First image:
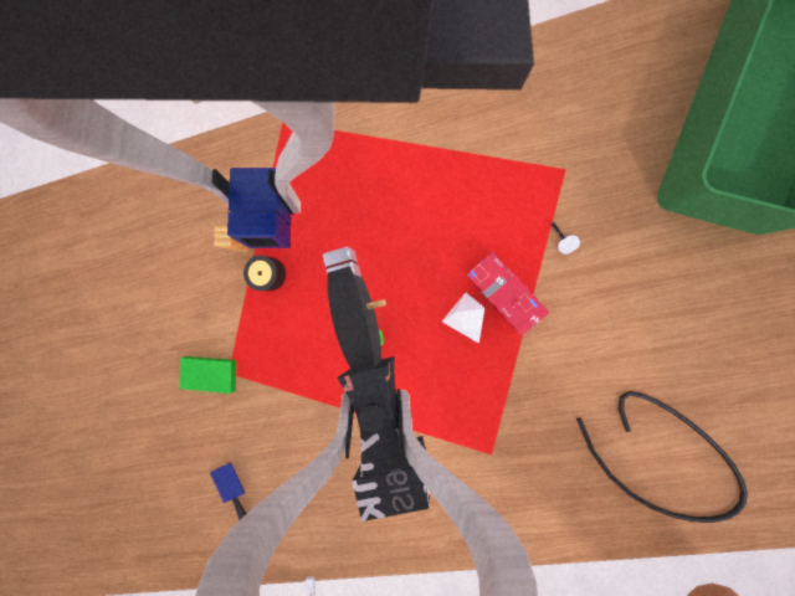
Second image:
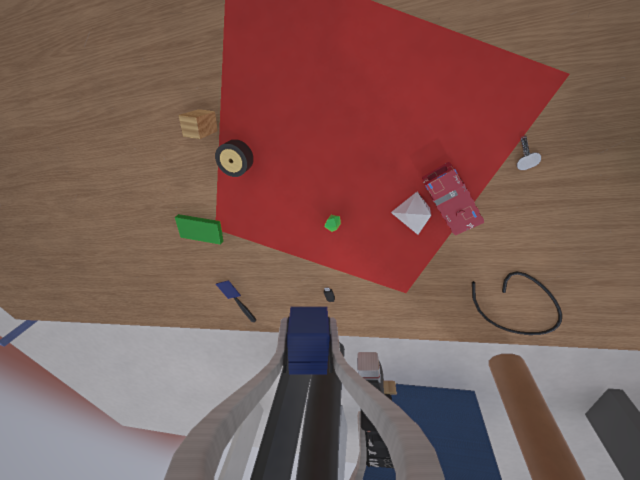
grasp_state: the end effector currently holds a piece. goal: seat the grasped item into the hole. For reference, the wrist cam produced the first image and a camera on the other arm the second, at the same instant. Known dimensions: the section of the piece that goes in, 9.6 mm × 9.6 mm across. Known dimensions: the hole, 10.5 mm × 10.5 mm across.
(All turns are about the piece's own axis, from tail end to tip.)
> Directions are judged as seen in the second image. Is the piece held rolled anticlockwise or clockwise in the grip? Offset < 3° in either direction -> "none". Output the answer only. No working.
clockwise
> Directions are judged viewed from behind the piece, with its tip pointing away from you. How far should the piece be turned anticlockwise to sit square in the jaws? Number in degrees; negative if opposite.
-11
